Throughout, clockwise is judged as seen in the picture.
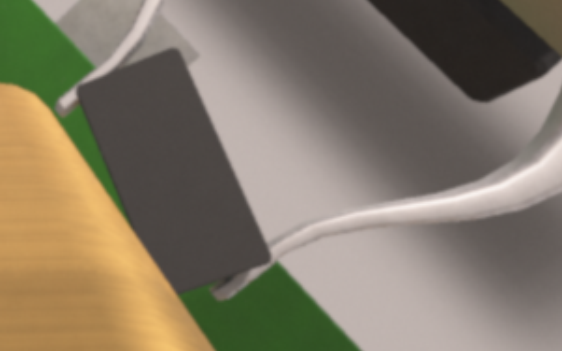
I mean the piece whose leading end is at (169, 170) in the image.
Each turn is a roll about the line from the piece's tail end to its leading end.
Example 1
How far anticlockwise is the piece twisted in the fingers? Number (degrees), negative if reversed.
-18

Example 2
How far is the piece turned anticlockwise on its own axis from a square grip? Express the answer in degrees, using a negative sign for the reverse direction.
-18
